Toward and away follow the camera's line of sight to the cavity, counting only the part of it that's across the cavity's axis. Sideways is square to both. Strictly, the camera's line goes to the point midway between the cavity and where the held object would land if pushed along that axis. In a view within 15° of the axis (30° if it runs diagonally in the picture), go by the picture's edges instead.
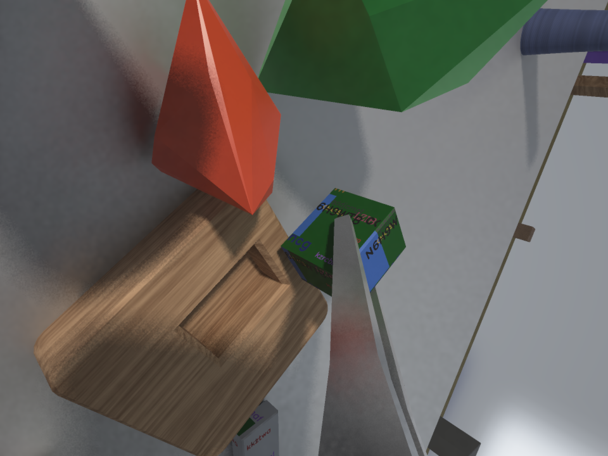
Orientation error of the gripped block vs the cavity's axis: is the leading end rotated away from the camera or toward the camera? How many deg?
Away, 2.2°
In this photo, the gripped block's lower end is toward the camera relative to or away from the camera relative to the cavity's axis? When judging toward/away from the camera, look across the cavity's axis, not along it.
Away
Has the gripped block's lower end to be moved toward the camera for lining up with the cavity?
Yes
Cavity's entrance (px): (239, 304)
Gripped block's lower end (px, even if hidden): (316, 233)
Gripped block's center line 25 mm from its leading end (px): (368, 256)
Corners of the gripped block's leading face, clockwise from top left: (332, 190), (347, 223), (301, 276), (281, 245)
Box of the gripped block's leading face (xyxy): [281, 190, 347, 276]
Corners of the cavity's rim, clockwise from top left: (257, 246), (285, 285), (221, 361), (181, 328)
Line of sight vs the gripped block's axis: 50.0°
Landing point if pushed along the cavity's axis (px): (307, 229)
